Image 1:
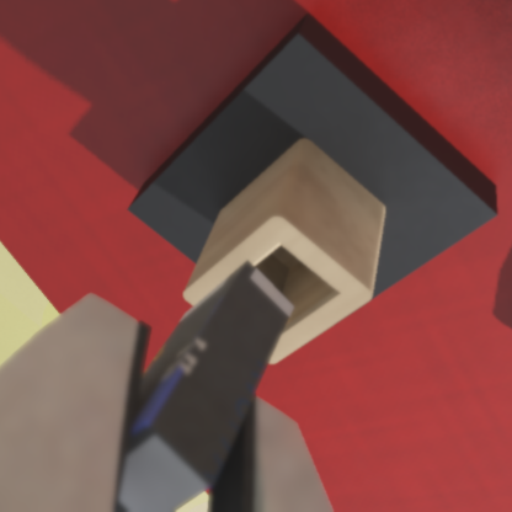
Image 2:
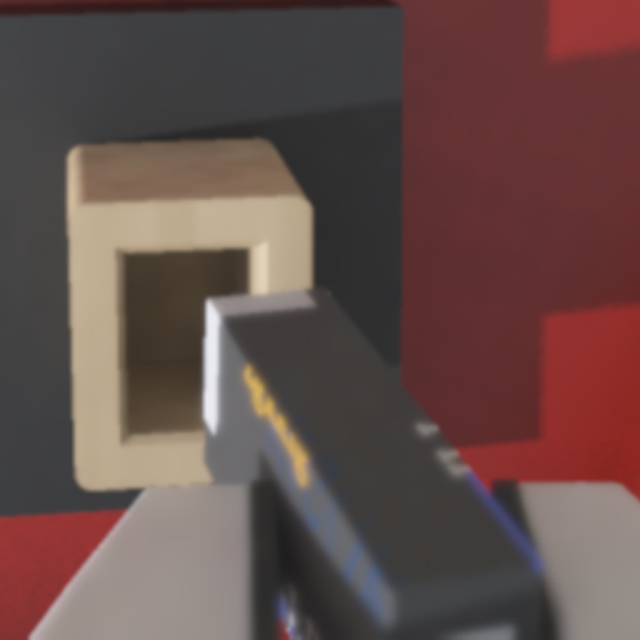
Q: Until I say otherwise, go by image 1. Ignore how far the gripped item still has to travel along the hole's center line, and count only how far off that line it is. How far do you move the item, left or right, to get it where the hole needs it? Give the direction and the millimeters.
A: 5 mm right
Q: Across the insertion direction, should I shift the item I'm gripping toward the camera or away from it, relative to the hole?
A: I should shift it away from the camera.
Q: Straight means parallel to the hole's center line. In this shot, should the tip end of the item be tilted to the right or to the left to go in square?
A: It should be tilted to the left.
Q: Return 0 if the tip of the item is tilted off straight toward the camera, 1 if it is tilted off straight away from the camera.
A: 1
